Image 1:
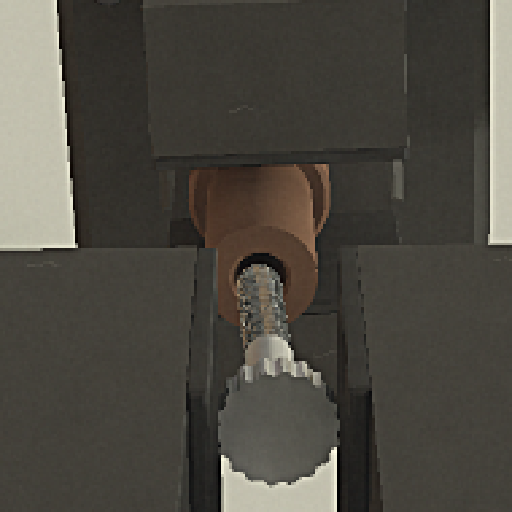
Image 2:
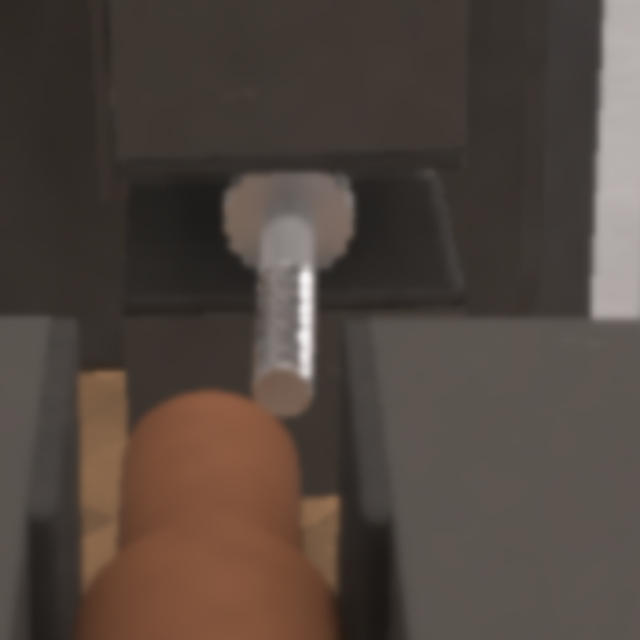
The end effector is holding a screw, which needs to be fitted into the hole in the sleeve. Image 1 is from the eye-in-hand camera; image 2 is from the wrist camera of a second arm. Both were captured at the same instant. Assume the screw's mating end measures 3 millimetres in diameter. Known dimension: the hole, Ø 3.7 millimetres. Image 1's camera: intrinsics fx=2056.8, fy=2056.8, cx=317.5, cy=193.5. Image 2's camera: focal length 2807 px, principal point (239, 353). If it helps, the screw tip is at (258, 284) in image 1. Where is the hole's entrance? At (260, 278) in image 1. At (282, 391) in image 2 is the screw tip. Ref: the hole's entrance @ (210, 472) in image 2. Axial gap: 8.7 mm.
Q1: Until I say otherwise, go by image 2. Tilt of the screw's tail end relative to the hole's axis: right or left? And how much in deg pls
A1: Right, 2°
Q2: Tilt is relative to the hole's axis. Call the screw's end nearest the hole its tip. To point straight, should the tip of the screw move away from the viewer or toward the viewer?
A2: toward
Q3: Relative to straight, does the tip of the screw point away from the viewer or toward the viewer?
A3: away
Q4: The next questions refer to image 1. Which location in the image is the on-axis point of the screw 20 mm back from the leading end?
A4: (276, 414)
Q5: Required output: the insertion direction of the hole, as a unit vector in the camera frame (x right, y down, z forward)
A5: [-0.03, -0.37, 0.93]
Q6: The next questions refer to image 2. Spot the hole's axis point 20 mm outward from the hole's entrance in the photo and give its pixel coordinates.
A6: (210, 298)
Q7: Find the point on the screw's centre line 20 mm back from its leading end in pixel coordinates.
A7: (288, 220)
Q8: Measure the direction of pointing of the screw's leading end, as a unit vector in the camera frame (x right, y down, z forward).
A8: [-0.03, 0.46, -0.89]
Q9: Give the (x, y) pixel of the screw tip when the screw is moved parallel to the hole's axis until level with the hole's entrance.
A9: (286, 472)
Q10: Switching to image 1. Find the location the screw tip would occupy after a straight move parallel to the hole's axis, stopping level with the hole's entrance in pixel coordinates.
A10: (257, 233)
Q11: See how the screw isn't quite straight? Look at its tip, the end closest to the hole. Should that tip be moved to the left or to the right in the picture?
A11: Right
